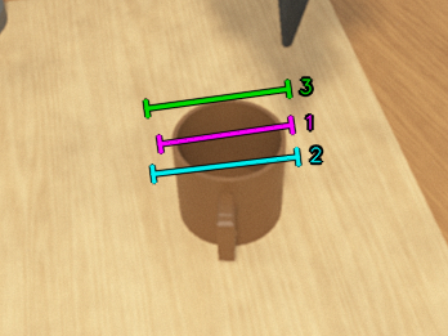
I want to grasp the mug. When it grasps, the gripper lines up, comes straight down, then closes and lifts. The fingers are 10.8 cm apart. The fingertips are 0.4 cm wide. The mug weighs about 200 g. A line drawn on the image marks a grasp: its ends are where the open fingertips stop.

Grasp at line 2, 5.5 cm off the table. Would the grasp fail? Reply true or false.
false
